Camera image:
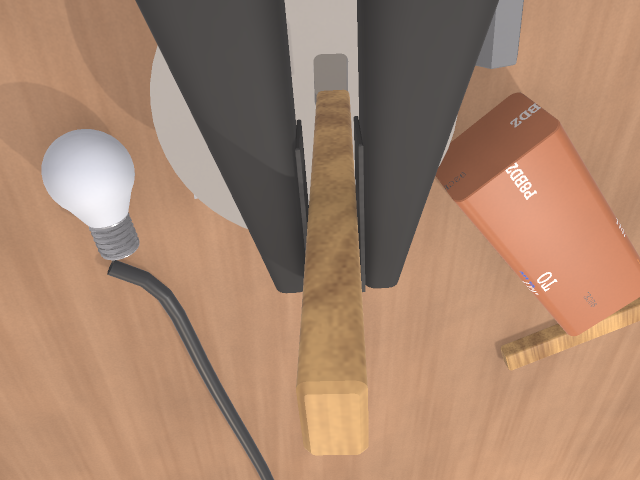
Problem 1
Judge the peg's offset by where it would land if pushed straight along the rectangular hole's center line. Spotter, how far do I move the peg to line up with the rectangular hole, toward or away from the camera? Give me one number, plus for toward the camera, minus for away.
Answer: +3 mm
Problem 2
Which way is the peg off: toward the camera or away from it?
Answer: Away from the camera, 3 mm.
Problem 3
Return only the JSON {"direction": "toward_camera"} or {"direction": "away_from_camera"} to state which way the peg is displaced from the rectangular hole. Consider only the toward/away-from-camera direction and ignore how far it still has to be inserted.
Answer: {"direction": "away_from_camera"}
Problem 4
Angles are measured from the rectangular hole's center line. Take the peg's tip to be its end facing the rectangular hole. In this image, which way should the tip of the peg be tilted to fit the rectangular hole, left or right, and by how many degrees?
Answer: Left, 2 degrees
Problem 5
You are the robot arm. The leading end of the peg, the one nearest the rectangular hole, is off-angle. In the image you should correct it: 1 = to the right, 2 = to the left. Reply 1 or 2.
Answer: 2
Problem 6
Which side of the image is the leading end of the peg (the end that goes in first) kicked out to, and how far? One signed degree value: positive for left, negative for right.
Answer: -2°
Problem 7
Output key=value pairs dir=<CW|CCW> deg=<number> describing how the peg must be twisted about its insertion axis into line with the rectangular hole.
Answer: dir=CW deg=2
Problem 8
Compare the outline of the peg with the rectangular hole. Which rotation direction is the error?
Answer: Counterclockwise
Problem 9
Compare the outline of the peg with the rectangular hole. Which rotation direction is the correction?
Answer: Clockwise
